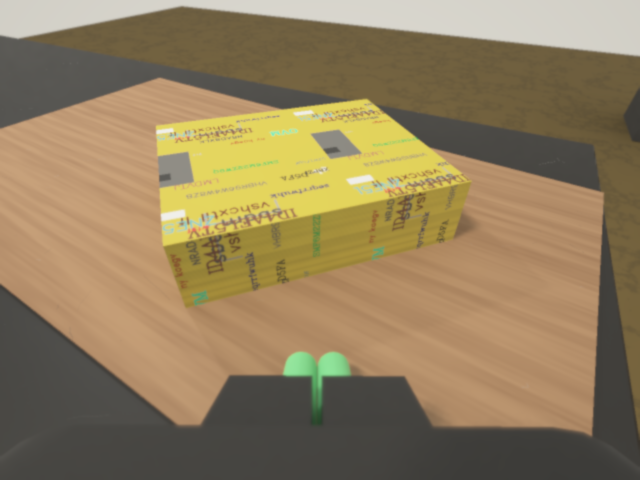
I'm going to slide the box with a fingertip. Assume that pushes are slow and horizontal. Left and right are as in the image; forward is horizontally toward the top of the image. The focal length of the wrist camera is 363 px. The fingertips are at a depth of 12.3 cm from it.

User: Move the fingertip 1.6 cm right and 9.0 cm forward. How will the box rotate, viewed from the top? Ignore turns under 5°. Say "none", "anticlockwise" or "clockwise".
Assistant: anticlockwise
